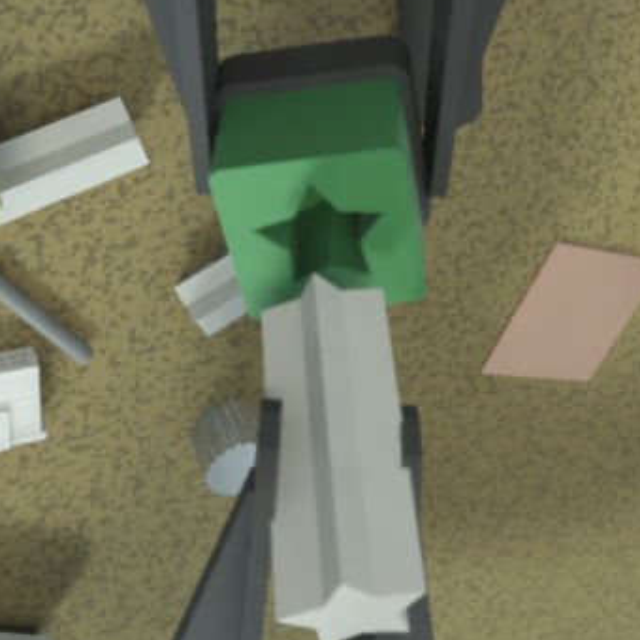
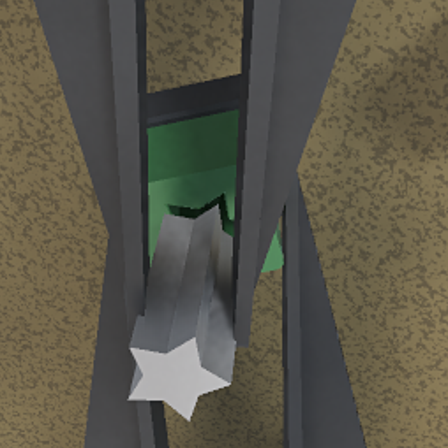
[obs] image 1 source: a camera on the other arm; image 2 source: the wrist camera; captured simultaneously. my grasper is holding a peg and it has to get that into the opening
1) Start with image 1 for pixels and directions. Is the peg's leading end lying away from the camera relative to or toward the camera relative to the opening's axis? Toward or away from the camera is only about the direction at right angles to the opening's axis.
Away
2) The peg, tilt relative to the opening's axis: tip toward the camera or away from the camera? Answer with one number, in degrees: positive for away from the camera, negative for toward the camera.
-10
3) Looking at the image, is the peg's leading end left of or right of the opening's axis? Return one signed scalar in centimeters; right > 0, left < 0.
0.07
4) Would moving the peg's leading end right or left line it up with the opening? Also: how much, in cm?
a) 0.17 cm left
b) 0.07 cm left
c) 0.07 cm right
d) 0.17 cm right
b
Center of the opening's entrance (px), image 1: [322, 238]
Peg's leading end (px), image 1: [325, 311]
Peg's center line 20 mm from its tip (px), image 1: [341, 472]
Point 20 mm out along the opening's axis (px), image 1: [317, 364]
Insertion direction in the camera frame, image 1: [-0.06, -0.58, 0.82]
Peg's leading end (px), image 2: [200, 241]
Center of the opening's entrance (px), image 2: [205, 230]
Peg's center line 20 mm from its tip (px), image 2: [186, 314]
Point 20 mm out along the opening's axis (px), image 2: [208, 315]
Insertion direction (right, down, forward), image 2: [-0.07, -0.71, 0.70]
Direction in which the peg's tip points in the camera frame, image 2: [0.03, -0.58, 0.81]
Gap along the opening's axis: 0.78 cm
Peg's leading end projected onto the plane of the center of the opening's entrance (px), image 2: [200, 210]
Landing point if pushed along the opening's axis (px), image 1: [327, 266]
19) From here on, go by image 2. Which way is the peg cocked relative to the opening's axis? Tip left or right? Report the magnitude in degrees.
6 degrees right
